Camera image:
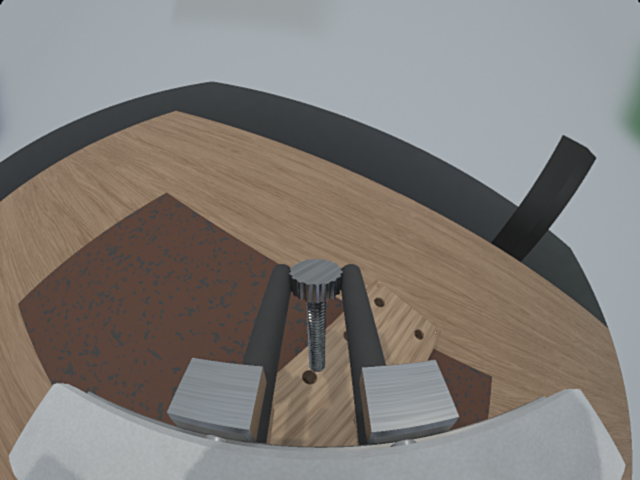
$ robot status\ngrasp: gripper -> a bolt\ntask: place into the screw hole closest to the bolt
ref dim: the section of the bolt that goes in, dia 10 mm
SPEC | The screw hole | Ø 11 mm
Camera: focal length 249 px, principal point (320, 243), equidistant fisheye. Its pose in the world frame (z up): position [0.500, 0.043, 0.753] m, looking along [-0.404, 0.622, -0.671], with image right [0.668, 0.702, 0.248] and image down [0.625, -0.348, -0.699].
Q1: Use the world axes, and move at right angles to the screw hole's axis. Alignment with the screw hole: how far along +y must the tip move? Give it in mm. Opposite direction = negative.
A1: 0.1

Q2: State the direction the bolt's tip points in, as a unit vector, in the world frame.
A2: [0.41, -0.07, -0.91]

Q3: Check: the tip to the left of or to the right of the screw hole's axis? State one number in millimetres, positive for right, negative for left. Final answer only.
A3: -0.6

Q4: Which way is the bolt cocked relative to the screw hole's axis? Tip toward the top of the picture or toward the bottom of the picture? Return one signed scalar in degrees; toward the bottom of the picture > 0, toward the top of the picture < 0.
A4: 20.5

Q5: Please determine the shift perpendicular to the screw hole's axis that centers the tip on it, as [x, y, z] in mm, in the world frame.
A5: [0.8, 0.1, 0.0]

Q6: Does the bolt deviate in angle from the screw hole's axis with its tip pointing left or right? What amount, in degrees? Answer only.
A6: Right, 13.4 deg

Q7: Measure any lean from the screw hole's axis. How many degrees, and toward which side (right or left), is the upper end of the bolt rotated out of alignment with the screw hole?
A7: 13.4° to the left
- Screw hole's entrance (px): (309, 377)
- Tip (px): (317, 366)
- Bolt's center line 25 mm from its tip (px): (316, 338)
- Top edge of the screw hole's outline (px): (309, 370)
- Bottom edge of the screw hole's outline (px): (309, 384)
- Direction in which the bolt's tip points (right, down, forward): [0.00, 0.92, 0.40]
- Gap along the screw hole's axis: 24.5 mm
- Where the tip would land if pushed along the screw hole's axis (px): (308, 376)
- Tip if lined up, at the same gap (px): (318, 367)
